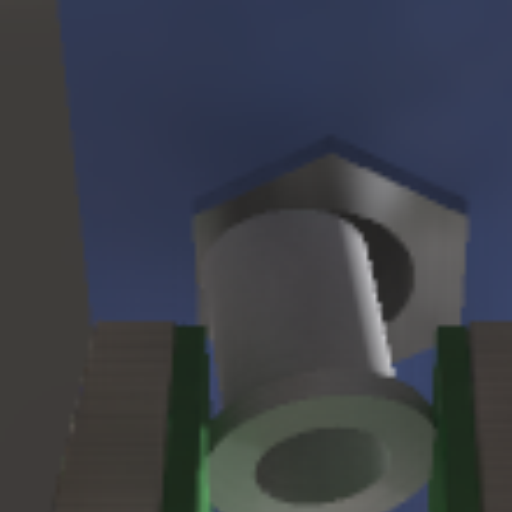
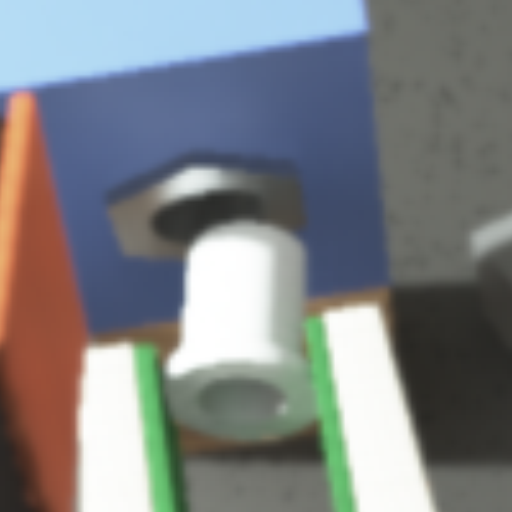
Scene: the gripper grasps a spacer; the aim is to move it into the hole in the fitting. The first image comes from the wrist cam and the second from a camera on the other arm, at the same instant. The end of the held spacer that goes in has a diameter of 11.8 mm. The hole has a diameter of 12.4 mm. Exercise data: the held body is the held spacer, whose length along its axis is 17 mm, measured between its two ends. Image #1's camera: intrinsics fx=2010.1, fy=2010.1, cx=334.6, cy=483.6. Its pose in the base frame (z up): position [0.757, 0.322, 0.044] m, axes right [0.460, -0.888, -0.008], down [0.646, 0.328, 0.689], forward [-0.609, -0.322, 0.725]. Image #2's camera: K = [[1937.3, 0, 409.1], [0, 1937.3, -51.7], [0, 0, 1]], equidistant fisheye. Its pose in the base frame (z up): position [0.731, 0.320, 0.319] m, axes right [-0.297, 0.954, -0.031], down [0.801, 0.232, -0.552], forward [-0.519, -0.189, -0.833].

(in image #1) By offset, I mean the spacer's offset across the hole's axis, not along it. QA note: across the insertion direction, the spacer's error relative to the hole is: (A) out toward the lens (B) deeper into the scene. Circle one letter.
A

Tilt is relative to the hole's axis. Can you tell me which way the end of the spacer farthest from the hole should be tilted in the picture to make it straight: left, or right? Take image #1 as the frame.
Left

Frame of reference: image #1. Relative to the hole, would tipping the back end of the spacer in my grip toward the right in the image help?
No

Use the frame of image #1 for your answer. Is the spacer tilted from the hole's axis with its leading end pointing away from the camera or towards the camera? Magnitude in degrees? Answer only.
10° towards

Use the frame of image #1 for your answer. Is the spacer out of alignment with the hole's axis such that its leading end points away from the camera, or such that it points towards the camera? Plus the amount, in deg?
10° towards
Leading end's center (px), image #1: (284, 265)
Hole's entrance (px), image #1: (330, 278)
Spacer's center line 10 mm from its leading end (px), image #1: (305, 378)
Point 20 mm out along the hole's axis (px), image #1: (330, 475)
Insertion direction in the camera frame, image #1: [0.00, -0.72, 0.69]
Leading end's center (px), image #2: (248, 256)
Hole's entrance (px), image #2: (209, 217)
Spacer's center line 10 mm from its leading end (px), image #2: (244, 337)
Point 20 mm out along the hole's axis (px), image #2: (235, 397)
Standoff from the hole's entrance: 3.2 mm
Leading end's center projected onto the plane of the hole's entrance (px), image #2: (244, 228)
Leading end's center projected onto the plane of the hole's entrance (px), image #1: (285, 236)
